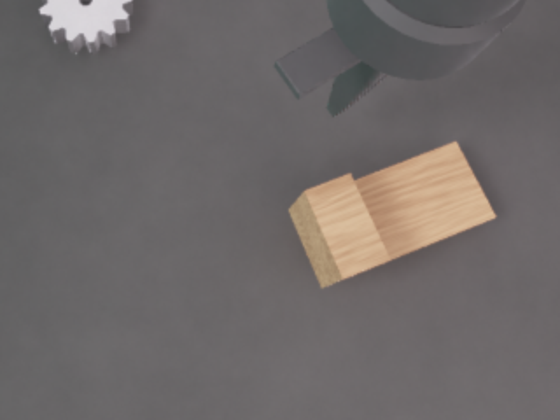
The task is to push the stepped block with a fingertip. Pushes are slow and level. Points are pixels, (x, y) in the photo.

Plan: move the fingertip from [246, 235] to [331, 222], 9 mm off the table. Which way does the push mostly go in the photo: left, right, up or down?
right

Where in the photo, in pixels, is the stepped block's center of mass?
[373, 218]

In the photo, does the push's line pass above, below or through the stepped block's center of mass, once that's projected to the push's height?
Through it

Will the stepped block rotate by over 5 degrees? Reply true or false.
false
